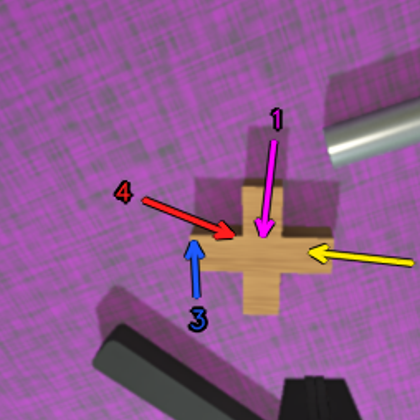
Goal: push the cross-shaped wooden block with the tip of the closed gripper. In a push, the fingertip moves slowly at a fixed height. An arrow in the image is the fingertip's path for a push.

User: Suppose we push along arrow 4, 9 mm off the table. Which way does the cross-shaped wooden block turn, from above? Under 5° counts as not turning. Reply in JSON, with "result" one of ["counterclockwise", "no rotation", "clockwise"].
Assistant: {"result": "counterclockwise"}
